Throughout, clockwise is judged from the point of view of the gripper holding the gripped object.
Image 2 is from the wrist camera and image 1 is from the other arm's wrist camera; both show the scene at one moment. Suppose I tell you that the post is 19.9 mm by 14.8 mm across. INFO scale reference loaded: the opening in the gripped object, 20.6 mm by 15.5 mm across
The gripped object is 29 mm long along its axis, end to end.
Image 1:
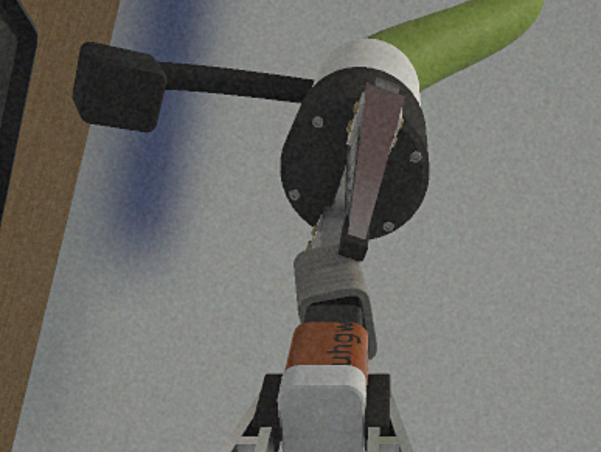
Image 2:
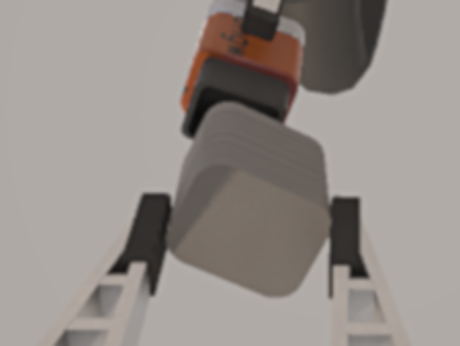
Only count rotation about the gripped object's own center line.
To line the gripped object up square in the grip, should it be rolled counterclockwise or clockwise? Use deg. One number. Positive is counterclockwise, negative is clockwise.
27

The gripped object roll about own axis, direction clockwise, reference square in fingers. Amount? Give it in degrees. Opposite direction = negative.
27

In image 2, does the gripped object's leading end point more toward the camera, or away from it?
Away
